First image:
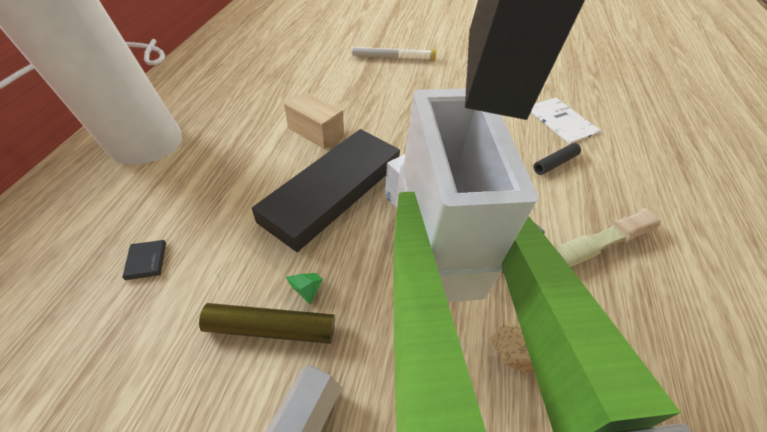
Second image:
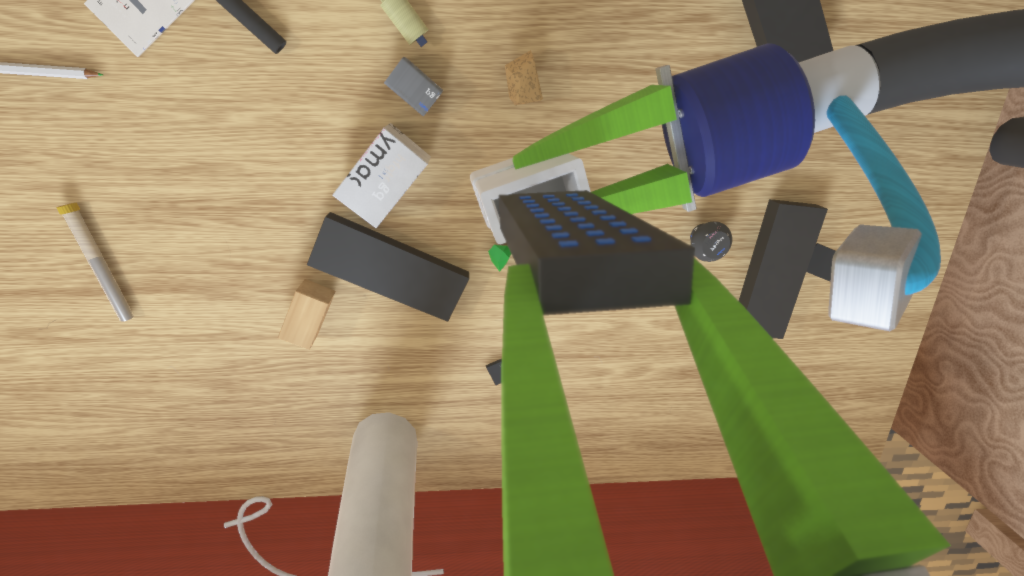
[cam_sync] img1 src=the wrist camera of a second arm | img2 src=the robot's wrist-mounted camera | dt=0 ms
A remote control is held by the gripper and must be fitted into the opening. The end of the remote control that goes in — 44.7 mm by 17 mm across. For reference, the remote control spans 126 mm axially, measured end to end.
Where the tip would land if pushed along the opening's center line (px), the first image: x=474, y=135
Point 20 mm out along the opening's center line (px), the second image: x=545, y=209
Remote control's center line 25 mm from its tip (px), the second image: x=552, y=218
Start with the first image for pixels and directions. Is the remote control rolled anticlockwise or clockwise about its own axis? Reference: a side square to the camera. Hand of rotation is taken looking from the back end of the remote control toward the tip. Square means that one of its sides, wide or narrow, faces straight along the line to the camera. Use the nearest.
Anticlockwise
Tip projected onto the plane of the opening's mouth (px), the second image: x=534, y=199
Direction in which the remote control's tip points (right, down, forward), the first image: [-0.11, 0.62, 0.78]
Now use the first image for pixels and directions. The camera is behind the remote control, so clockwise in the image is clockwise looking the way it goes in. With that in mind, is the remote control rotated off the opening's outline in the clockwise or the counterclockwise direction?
It's rotated off in the clockwise direction.
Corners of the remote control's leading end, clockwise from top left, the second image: x=499, y=195, x=585, y=191, x=585, y=222, x=500, y=227
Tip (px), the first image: x=494, y=71
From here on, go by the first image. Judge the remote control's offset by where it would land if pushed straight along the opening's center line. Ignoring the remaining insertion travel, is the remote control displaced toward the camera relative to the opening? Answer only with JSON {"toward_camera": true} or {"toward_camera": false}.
{"toward_camera": false}
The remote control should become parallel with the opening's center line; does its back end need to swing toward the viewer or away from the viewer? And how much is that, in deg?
2° toward
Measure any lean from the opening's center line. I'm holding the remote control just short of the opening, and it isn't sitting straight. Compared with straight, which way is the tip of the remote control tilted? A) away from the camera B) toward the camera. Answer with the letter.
B
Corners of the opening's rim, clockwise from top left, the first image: x=430, y=99, x=478, y=97, x=515, y=187, x=458, y=190
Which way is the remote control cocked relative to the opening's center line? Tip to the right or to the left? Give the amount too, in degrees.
3° left
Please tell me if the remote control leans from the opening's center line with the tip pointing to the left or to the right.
Left
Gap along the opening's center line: 25.4 mm
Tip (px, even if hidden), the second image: x=543, y=209
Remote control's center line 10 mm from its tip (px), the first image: x=505, y=39
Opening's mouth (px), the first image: x=469, y=139
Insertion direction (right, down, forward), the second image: [-0.14, -0.35, 0.93]
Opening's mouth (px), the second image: x=538, y=202
